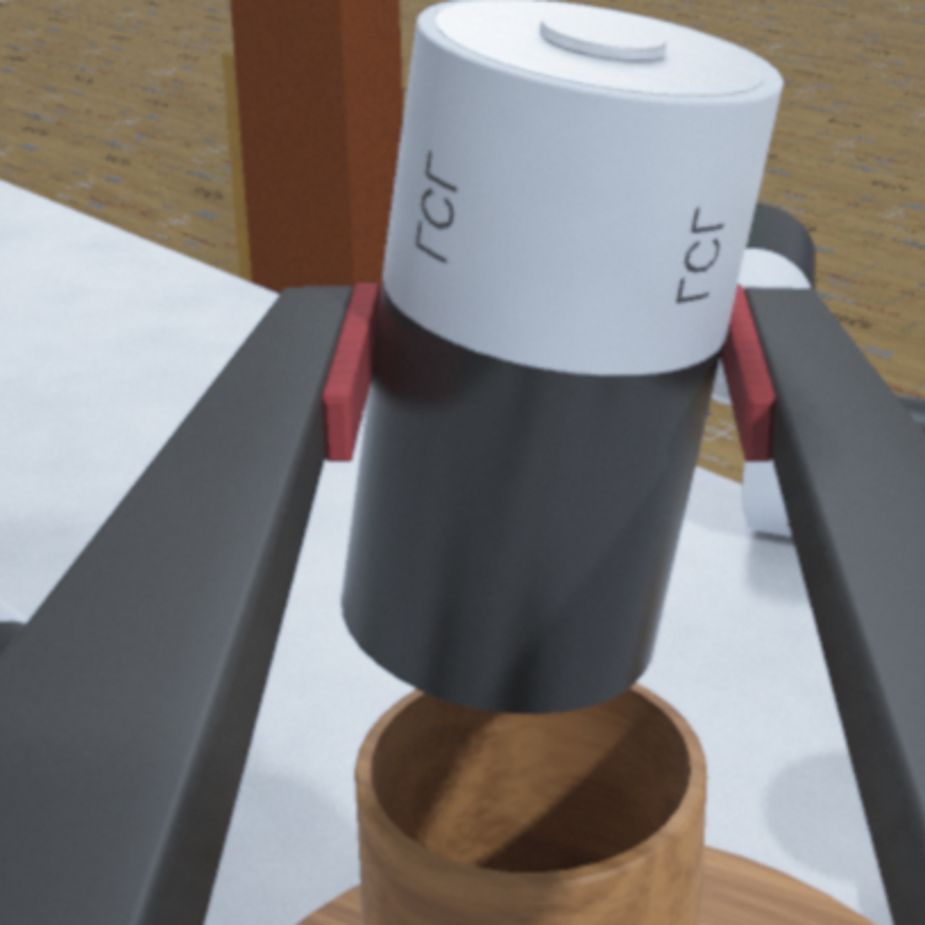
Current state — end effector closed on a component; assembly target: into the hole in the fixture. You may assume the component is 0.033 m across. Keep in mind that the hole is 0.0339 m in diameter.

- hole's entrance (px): [530, 760]
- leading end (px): [498, 617]
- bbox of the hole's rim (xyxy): [371, 666, 691, 872]
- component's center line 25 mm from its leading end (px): [537, 403]
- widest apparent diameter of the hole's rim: 320 px
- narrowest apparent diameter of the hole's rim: 206 px
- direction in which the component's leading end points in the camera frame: [-0.16, 0.91, 0.38]
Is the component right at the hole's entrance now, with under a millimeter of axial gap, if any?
no
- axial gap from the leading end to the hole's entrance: 15.9 mm
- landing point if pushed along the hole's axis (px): [500, 743]
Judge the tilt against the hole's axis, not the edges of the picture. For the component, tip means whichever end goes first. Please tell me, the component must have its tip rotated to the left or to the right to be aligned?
To the right.
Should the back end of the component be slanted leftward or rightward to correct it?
It should be slanted leftward.
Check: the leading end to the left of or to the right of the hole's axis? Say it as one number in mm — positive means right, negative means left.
-3.2
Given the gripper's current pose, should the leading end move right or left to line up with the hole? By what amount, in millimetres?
3.2 mm right
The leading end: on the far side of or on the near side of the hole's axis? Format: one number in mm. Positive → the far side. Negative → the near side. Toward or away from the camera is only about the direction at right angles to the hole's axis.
2.9
